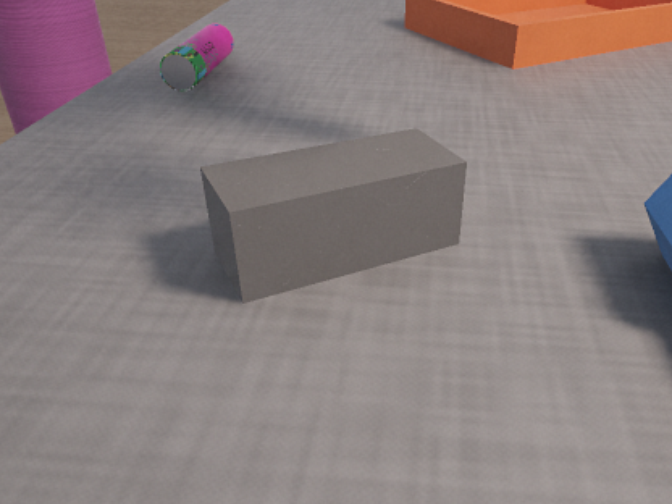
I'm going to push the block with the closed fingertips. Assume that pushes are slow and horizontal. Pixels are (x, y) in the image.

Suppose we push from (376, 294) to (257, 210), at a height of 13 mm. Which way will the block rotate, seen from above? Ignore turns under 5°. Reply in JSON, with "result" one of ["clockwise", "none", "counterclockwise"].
{"result": "clockwise"}
